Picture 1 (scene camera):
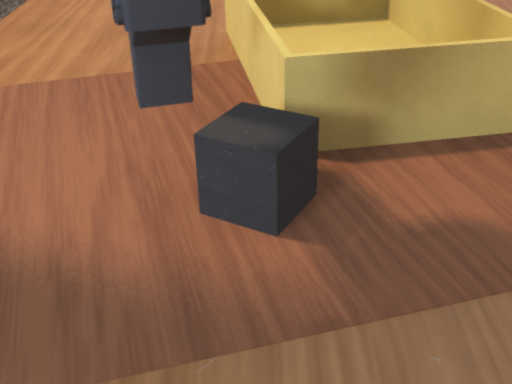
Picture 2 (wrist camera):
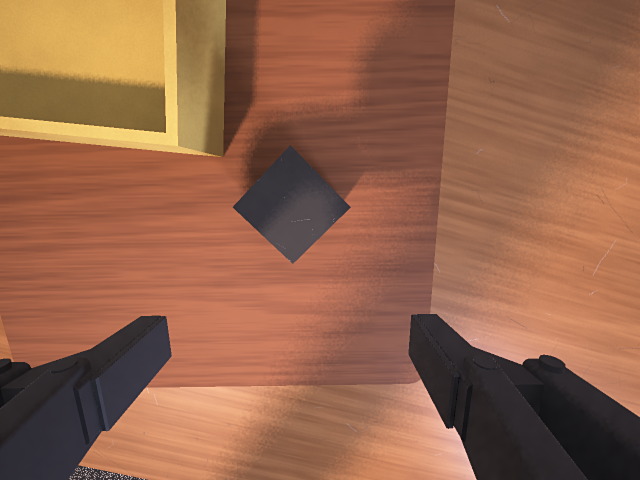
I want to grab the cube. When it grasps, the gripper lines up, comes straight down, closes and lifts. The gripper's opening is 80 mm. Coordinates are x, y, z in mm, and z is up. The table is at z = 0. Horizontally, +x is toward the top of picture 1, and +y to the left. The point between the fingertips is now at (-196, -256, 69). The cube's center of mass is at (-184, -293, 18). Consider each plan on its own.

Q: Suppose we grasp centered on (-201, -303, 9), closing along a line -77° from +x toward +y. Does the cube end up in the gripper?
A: No.

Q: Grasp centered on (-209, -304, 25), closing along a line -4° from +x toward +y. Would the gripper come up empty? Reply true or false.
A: true

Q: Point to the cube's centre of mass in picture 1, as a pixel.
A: (258, 166)

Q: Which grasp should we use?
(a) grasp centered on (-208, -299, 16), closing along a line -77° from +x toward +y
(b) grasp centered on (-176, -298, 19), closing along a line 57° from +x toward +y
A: (b)

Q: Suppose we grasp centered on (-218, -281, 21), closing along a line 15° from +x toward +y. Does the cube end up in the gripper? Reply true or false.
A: false

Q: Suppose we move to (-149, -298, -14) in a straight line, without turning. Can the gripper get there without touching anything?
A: No.
